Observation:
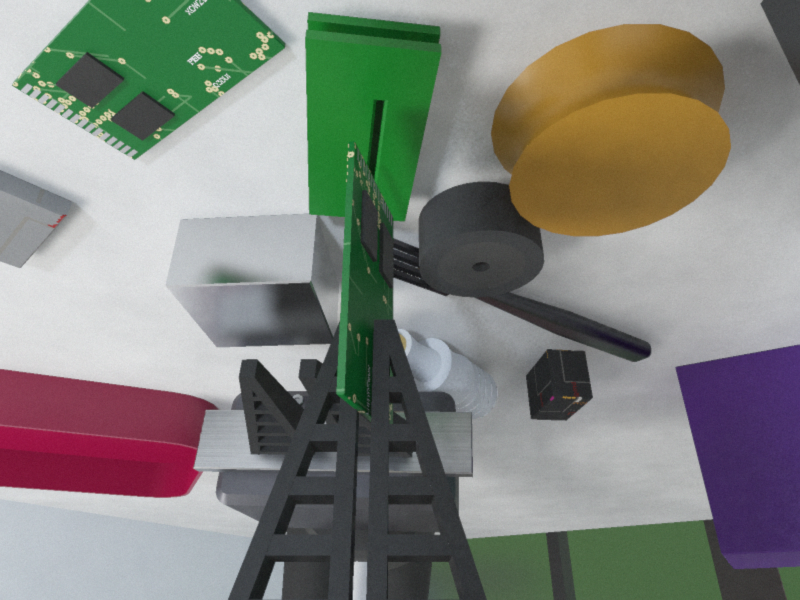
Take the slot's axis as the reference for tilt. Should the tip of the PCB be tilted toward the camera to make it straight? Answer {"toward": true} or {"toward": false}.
{"toward": false}
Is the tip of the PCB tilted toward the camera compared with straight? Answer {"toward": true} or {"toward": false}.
{"toward": true}
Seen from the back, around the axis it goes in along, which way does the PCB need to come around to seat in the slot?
Clockwise
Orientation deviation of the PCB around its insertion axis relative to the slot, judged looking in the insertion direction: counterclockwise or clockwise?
counterclockwise
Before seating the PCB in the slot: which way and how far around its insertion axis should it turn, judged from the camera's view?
clockwise 23°
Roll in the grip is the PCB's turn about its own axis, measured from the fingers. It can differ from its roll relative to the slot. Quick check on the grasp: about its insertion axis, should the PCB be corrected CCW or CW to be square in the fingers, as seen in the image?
CW
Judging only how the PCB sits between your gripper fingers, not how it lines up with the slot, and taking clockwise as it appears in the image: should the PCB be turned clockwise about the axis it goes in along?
Yes
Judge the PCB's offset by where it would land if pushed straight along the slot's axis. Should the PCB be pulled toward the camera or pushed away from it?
pulled
